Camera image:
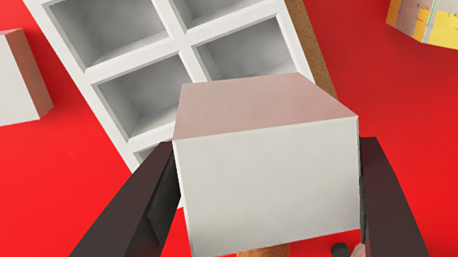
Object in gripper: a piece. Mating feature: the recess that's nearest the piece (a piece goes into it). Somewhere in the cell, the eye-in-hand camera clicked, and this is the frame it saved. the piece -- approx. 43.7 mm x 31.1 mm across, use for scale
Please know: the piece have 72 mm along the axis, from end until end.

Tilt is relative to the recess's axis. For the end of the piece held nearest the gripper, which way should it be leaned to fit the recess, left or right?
left

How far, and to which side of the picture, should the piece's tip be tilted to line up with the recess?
5° to the right

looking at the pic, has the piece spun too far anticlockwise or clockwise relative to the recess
clockwise

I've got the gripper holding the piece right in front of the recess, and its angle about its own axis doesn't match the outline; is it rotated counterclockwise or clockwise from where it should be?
It's rotated 17° clockwise from where it should be.

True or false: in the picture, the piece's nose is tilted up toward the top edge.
False

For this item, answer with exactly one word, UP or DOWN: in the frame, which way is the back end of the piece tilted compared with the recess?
UP

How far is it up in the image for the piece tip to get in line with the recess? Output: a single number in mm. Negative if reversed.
0.6

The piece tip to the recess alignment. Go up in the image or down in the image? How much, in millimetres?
up, 0.6 mm

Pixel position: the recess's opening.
[248, 61]

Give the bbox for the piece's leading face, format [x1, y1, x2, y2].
[184, 73, 302, 160]

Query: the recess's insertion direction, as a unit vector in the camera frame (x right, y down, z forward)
[-0.19, -0.38, 0.91]

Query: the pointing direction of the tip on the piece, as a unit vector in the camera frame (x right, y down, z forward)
[-0.28, -0.27, 0.92]

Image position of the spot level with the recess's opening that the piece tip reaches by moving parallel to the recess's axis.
[244, 62]
